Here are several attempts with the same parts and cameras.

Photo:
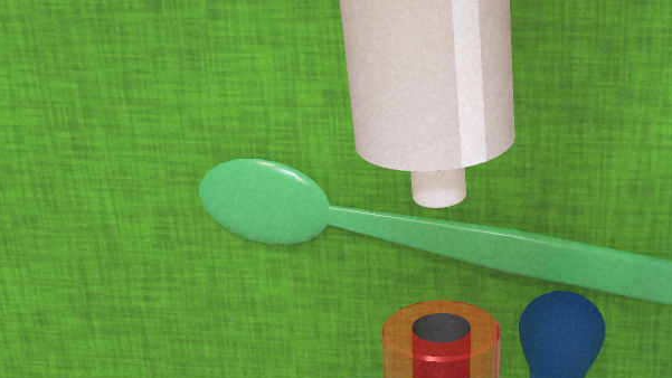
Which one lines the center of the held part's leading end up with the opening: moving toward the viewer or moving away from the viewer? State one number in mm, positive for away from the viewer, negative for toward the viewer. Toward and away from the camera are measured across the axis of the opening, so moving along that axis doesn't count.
-2.6

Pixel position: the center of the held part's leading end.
[439, 197]

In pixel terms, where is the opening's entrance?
[441, 327]

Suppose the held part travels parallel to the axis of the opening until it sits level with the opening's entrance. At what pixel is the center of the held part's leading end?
[439, 316]

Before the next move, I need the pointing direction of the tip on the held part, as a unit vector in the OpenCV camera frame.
[0.05, 0.87, 0.48]

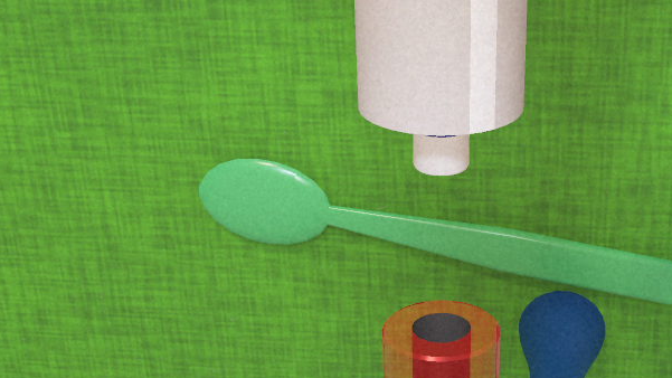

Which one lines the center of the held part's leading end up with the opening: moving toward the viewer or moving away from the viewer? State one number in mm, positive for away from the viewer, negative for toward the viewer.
0.0

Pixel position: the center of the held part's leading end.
[441, 165]

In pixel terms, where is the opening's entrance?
[441, 327]

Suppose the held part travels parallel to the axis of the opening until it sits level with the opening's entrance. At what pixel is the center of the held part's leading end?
[441, 327]

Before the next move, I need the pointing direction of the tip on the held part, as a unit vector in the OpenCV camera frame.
[-0.02, 0.87, 0.49]

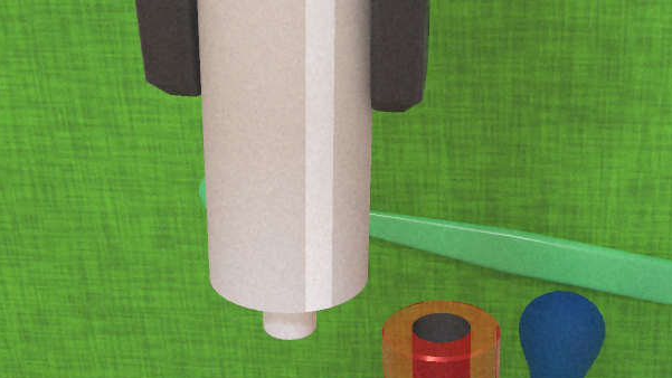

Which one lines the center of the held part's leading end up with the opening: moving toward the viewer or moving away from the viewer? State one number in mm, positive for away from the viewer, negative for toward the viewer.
+0.7

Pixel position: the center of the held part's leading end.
[289, 326]

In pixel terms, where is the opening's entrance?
[441, 327]

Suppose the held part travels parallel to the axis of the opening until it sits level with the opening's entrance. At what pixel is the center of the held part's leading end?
[290, 336]

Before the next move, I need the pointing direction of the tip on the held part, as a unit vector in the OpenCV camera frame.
[-0.07, 0.87, 0.48]

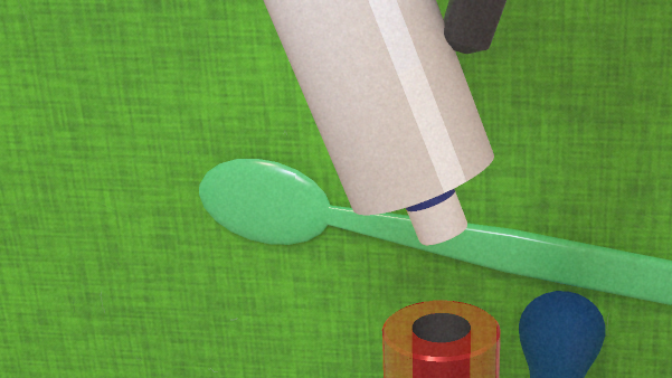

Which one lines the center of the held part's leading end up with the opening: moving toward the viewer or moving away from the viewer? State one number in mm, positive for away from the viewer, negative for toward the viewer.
-5.6

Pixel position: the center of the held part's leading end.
[444, 234]

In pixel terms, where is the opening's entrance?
[441, 327]

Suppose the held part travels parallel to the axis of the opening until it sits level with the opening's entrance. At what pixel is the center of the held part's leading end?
[444, 304]

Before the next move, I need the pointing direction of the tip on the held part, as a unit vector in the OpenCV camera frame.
[0.35, 0.87, 0.34]

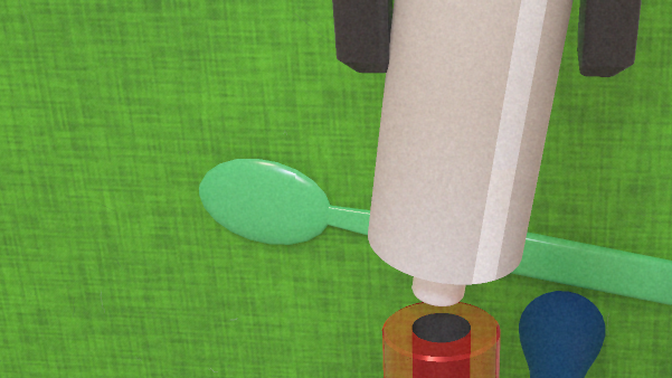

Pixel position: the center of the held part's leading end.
[437, 292]

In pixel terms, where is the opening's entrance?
[441, 327]

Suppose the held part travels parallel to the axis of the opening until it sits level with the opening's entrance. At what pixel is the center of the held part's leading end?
[438, 327]

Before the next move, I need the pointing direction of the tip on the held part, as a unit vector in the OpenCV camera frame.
[-0.15, 0.83, 0.54]
